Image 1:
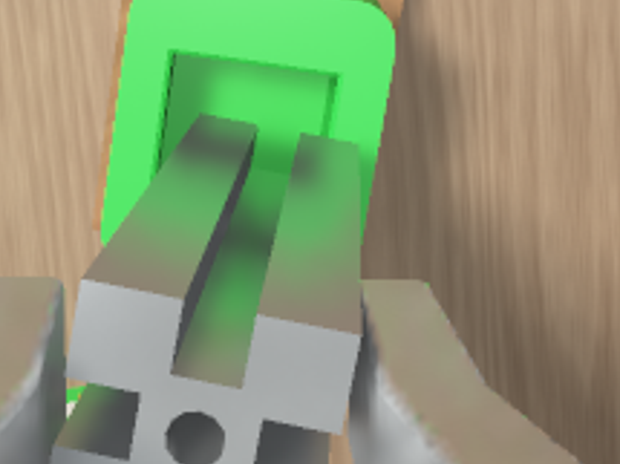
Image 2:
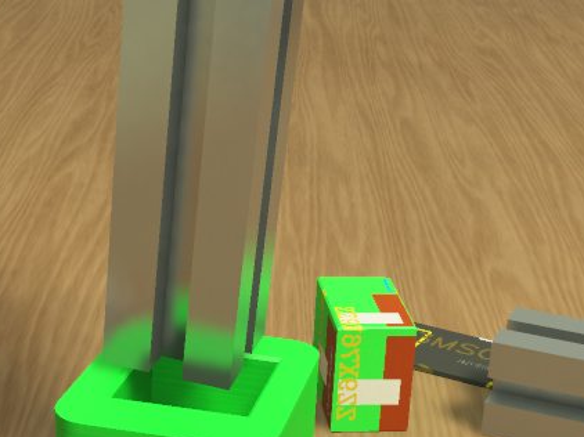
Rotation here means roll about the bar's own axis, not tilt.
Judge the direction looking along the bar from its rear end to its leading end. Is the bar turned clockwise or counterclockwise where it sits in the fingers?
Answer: clockwise
